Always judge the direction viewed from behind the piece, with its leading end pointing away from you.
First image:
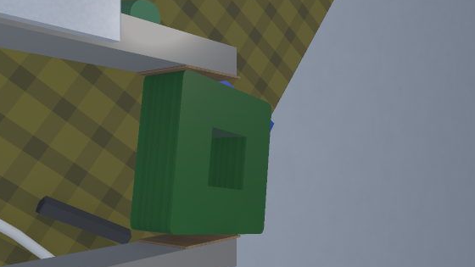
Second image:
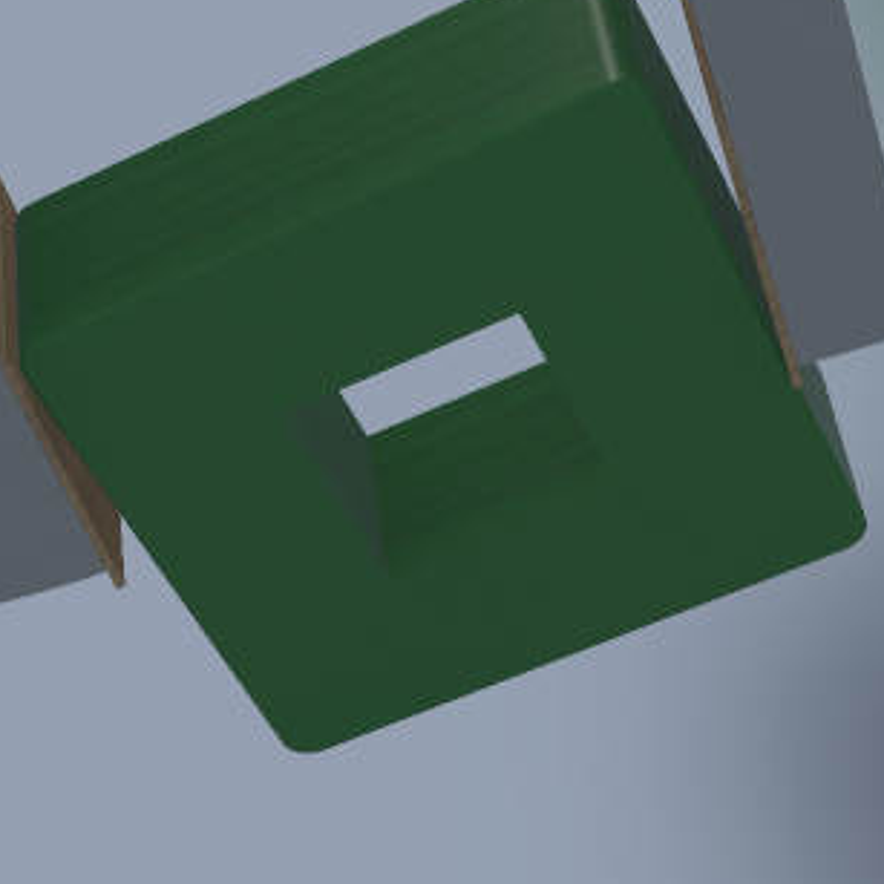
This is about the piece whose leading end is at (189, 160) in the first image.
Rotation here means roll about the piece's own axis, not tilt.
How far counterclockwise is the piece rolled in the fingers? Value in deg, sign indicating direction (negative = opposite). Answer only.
-7
